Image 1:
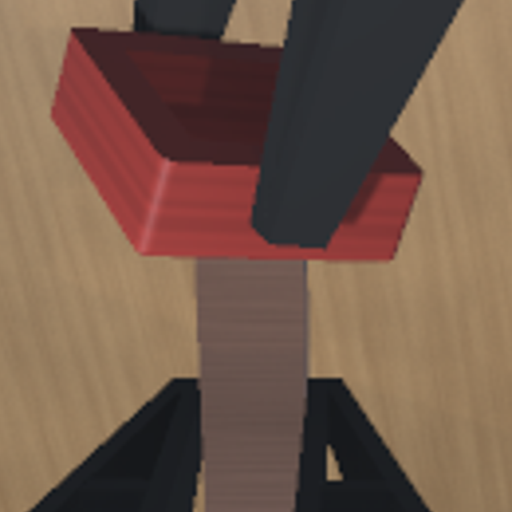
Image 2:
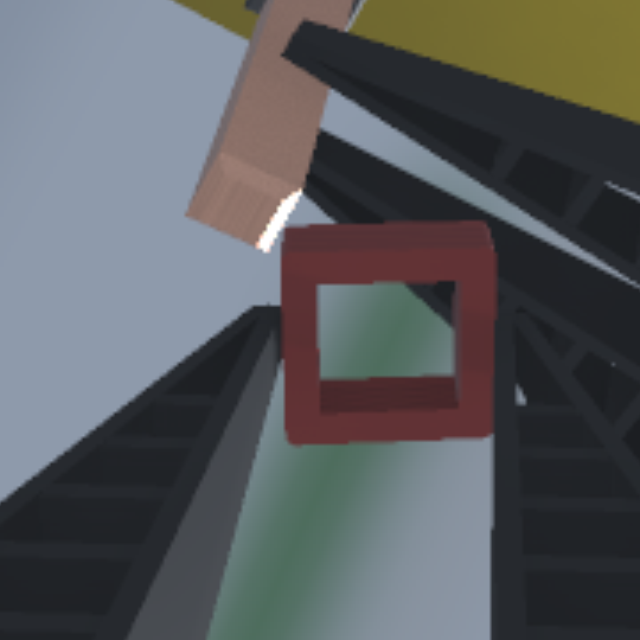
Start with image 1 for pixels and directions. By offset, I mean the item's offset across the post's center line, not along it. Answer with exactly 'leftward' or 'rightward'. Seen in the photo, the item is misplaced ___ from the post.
leftward
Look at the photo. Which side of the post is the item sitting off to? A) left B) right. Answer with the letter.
A
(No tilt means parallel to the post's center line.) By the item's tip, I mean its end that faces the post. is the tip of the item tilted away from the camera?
yes
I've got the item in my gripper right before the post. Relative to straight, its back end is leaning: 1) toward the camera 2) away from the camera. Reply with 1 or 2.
1
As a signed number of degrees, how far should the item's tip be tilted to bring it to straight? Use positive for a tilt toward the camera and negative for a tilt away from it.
+2°
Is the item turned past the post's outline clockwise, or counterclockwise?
counterclockwise
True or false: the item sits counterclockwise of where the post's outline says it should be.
True.
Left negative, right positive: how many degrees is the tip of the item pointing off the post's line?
-17°
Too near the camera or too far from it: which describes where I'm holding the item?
Too near the camera.
